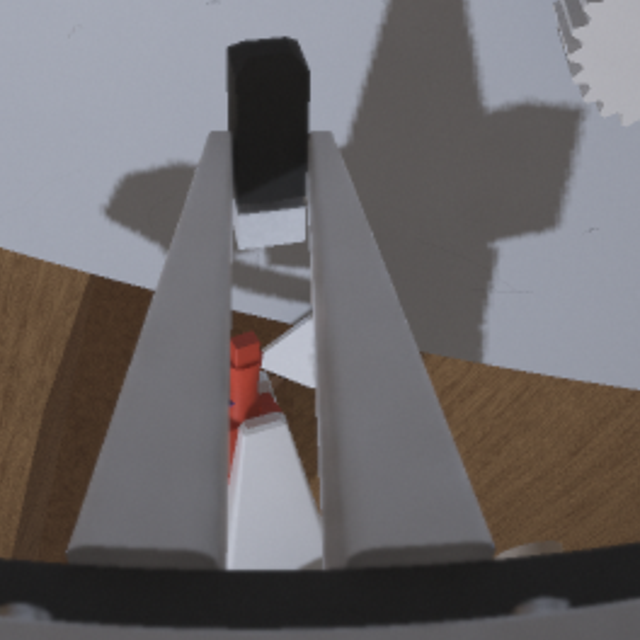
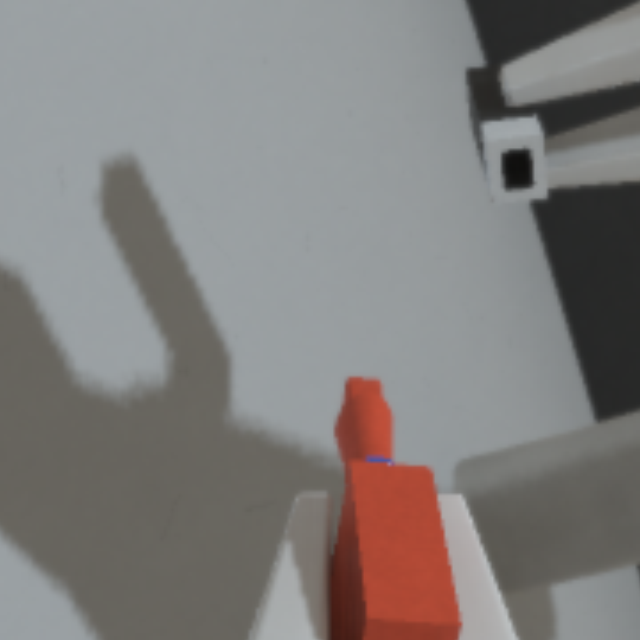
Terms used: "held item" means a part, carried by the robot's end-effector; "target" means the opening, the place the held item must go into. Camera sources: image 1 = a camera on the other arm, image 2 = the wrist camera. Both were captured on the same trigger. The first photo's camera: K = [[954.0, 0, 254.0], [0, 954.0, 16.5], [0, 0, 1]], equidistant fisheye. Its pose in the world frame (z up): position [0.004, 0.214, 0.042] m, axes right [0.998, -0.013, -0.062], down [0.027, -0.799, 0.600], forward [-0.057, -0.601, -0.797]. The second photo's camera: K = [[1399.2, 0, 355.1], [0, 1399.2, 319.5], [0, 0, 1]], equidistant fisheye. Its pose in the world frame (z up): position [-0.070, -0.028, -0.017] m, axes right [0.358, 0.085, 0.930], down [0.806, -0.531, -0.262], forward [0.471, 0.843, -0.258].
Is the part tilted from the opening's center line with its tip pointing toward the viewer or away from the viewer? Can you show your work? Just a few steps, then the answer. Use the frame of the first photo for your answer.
Tip at [244, 339]
20 mm back along its center line: [243, 410]
If it were straight, that would be at [246, 407]
The difference has a component of 3.6 px toward the viewer
At about 4.18 px/mm, that's 3.6 / 4.18 = 0.9 mm
Its back end leans asin(0.9 / 20) = 3° that way, so its tip points away from the viewer
Answer: away

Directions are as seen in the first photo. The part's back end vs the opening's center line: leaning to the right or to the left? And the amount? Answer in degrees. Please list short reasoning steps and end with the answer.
Tip at [244, 339]
20 mm back along its center line: [243, 410]
If it were straight, that would be at [246, 407]
The difference has a component of 2.5 px to the left
At about 5.34 px/mm, that's 2.5 / 5.34 = 0.5 mm
Its back end leans asin(0.5 / 20) = 1° that way, so its tip points to the right
Answer: left, 1 deg

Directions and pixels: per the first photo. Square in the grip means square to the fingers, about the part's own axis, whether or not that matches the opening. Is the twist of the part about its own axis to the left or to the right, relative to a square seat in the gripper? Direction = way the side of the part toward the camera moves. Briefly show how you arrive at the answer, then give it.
Across its tip, its midline runs from [232, 344] to [256, 335]
Square in the fingers, that would run from [231, 342] to [257, 337]
So it's rolled about 8° to the right
Answer: right

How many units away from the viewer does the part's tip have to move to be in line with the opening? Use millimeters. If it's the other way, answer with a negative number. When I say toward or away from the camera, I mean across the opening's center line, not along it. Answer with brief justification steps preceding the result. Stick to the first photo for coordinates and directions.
The first photo: tip at [244, 339], opening at [267, 227]
The second photo: tip at [360, 399], opening at [517, 169]
Let g be the gap along the axis, d the offset away from the first photo's camera, and s the offset to the right in the first photo
s ≈ -3.4 mm
In the first photo it looks 19.8 mm out along the axis: 0.73 g - 0.68 d - 0.01 s = 19.8
In the second photo it looks -19.7 mm across the axis (right is positive): -1.0 d - 0.04 s = -19.7
Solving: g = 45.6 mm, d = 19.8 mm
Answer: -19.8

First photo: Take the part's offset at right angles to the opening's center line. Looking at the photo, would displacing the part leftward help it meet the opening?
No

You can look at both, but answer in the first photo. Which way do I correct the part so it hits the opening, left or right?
right

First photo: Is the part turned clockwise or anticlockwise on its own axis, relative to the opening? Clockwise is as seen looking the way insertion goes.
clockwise

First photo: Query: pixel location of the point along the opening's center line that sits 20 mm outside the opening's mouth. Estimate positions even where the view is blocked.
[266, 330]

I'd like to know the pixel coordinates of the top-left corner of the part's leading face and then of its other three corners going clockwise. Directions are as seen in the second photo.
[346, 374], [381, 378], [373, 422], [339, 419]

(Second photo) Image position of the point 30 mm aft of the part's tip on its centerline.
[386, 612]

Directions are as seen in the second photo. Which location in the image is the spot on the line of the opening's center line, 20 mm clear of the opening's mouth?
[542, 245]

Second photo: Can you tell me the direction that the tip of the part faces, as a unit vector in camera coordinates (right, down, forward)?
[-0.06, -0.46, 0.88]

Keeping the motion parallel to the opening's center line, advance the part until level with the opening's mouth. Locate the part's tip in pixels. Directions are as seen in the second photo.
[348, 190]

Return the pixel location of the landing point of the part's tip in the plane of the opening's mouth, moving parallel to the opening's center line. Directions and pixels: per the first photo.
[240, 134]
